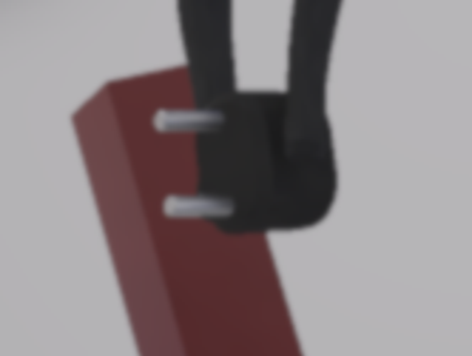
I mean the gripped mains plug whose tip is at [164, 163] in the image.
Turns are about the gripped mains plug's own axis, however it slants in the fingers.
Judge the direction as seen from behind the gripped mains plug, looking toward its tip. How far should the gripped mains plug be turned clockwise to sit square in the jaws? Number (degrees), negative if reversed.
+13
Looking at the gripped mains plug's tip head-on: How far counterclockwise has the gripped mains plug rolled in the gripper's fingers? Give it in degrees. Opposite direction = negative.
-13
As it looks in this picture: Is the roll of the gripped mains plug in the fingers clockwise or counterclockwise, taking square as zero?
Clockwise
